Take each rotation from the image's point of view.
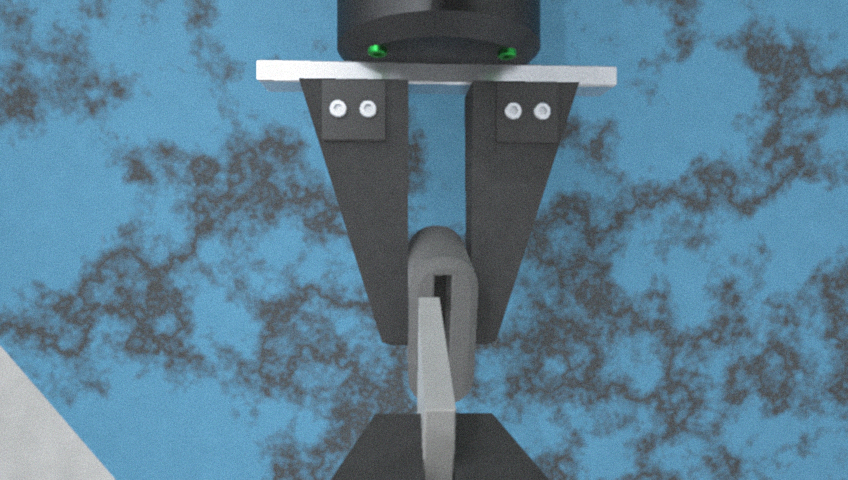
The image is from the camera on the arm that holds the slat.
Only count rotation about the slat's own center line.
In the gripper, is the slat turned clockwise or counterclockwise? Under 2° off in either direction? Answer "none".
none
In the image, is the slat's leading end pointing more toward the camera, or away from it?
Away
